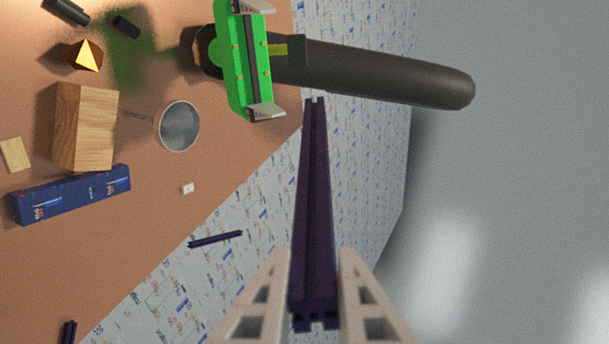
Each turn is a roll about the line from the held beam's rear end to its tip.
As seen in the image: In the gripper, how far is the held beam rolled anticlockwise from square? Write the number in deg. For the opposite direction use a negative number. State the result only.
9
